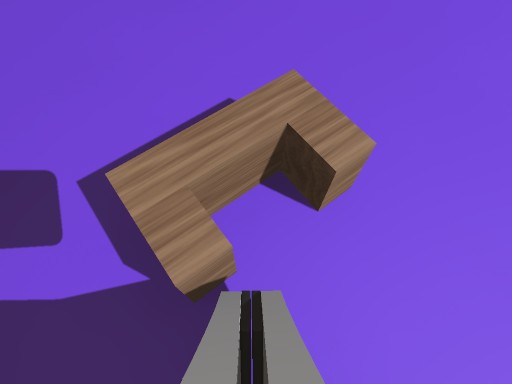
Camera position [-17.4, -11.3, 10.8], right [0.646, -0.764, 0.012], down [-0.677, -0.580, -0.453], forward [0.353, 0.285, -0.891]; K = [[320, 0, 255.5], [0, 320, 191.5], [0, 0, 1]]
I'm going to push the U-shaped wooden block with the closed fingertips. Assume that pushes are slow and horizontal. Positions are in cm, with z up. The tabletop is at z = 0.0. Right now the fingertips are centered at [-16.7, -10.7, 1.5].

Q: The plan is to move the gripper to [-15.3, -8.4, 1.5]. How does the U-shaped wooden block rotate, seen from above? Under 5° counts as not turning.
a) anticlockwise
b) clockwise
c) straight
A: b
